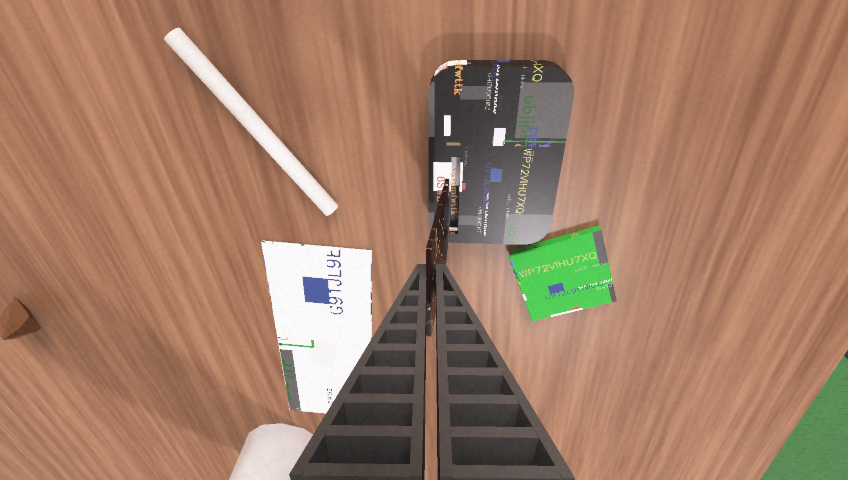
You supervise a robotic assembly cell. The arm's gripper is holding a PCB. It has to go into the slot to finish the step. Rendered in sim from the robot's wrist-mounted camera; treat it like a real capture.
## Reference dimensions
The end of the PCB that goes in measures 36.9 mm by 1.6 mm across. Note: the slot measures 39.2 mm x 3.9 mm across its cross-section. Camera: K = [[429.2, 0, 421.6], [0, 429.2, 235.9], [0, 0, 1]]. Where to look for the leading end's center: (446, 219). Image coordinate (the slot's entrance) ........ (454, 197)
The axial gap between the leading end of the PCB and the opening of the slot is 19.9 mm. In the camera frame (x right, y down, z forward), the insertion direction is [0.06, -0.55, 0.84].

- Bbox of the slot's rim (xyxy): [449, 156, 460, 234]
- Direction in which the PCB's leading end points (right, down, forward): [0.17, -0.54, 0.82]
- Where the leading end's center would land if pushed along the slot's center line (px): (447, 196)
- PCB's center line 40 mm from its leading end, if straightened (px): (445, 280)
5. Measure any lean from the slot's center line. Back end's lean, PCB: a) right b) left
b
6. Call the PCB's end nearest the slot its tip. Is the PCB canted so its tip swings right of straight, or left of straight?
Right
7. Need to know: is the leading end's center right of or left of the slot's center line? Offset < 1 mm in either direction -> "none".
Left
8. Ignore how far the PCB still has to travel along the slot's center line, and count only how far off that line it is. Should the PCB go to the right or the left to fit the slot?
It should go to the right.
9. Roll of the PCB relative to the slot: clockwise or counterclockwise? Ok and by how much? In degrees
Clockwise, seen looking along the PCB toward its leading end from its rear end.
0°
